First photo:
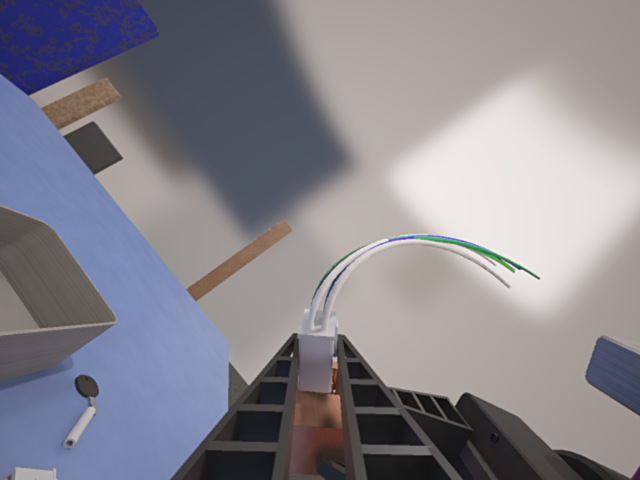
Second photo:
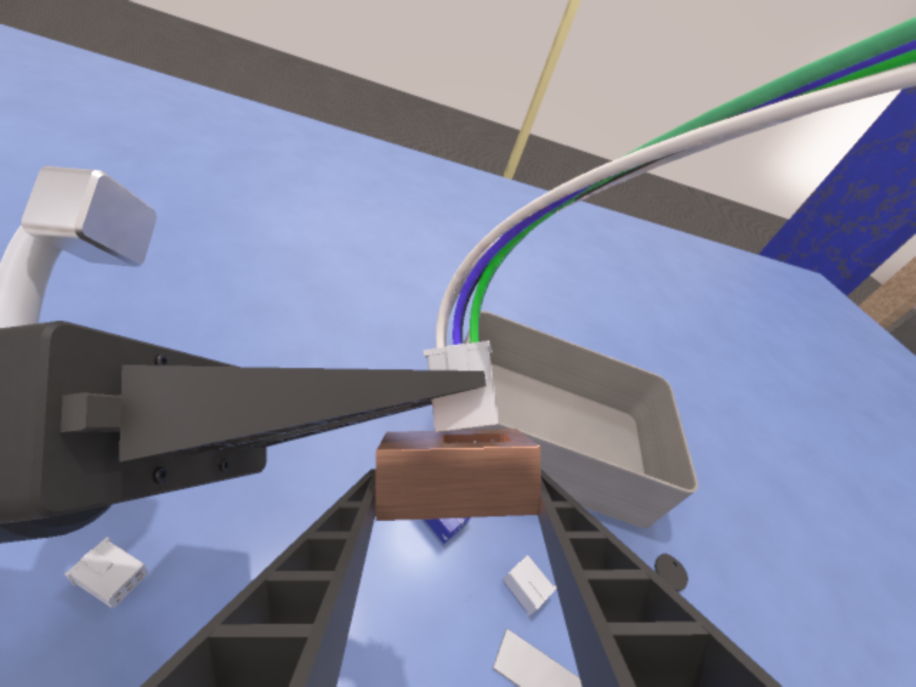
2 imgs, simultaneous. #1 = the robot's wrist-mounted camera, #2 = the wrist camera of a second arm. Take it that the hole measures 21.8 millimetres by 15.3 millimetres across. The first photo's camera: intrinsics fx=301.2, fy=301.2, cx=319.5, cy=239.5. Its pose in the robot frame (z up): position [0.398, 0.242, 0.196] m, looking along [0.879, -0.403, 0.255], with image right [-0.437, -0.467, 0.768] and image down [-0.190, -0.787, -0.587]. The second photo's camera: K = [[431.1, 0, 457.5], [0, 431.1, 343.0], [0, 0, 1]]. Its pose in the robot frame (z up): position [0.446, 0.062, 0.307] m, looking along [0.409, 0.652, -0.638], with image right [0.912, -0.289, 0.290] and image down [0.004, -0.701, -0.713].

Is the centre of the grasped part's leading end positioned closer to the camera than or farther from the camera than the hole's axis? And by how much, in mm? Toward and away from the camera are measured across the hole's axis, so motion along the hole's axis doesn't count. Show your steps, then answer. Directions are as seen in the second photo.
The second photo: leading end at (468, 428), hole at (475, 438)
The first photo: leading end at (316, 375), hole at (326, 379)
Let g be the gap along the axis, d the offset away from the second photo's camera, and s the offset to the right in the second photo
s ≈ -2.4 mm
In the second photo it looks 3.3 mm out along the axis: 0.98 g + 0.18 d = 3.3
In the first photo it looks -5.0 mm across the axis (right is positive): -0.99 d - 0.15 s = -5.0
Solving: g = 2.4 mm, d = 5.4 mm
Final answer: 5.4 mm farther
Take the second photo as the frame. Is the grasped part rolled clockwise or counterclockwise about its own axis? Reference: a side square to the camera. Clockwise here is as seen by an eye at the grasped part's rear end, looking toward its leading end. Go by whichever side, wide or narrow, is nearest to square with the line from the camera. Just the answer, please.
clockwise
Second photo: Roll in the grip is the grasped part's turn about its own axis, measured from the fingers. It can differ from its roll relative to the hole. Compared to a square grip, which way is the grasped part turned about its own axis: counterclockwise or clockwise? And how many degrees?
5° clockwise
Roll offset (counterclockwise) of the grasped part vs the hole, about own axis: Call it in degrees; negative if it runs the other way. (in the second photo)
-11
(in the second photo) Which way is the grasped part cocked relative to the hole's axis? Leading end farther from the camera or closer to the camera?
closer
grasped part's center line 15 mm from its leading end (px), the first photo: (317, 347)
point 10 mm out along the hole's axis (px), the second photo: (475, 407)
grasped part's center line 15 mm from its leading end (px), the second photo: (462, 384)
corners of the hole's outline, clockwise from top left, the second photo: (441, 434), (504, 433), (513, 441), (443, 443)
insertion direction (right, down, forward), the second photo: [0.01, 1.00, -0.03]
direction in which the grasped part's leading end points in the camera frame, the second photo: [0.12, 0.97, -0.19]
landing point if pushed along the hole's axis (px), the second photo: (468, 435)
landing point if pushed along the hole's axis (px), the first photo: (315, 380)
